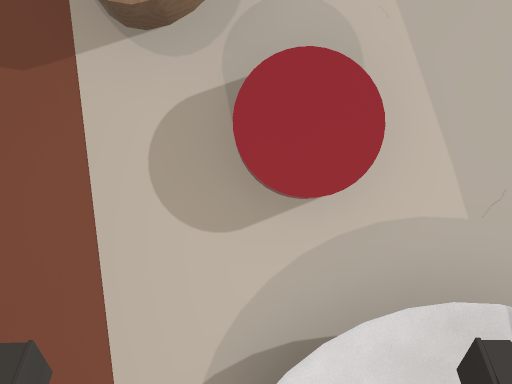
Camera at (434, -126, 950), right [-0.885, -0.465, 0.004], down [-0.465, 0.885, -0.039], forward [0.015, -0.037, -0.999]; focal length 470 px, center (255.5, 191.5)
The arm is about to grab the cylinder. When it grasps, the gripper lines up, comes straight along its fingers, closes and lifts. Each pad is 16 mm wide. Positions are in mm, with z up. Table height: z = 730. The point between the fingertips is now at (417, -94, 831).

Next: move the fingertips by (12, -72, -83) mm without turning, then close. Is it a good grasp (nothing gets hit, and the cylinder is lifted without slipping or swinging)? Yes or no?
Yes

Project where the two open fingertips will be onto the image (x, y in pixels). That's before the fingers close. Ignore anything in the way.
(185, 132) and (428, 131)

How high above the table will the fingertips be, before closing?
18 mm
